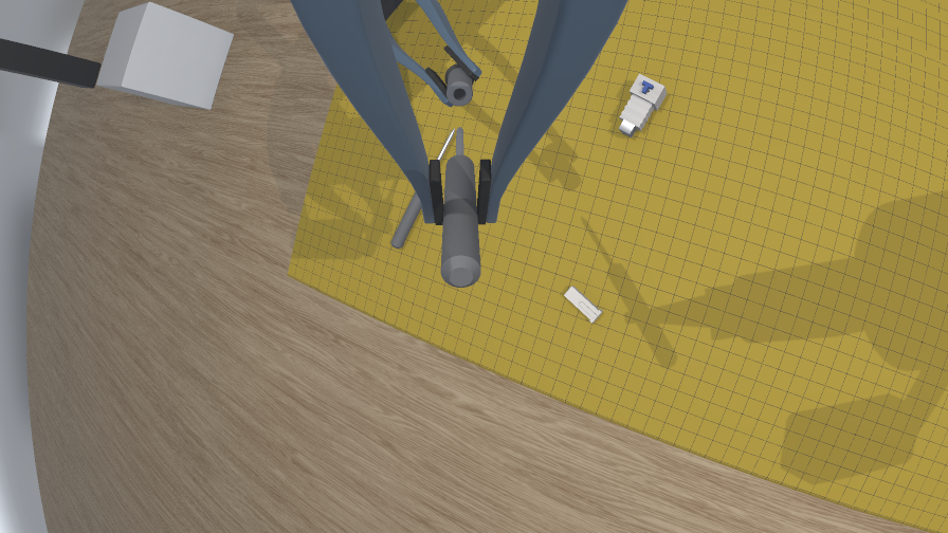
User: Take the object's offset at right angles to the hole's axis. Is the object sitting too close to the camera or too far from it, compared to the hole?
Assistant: Too far
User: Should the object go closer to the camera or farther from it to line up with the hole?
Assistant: Closer
